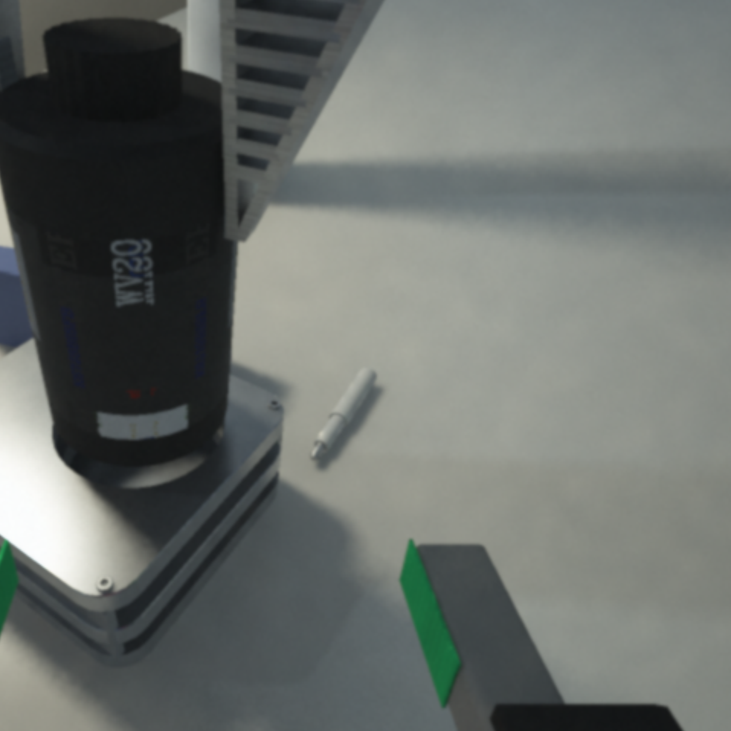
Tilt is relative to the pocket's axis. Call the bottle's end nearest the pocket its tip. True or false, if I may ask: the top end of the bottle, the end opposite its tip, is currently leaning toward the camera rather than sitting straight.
True
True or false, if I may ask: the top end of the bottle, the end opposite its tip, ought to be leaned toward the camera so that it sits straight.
False
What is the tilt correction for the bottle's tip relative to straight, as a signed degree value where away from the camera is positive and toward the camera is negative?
-2°
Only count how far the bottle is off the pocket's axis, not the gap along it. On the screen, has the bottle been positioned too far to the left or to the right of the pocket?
It has been positioned too far to the right.
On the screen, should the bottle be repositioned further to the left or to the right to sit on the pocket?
It should be repositioned further to the left.
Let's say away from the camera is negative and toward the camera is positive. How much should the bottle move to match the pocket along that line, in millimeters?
-2.1 mm
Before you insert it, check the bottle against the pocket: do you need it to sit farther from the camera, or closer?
Farther
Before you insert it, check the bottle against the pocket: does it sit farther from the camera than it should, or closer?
Closer
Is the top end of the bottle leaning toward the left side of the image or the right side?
Right side
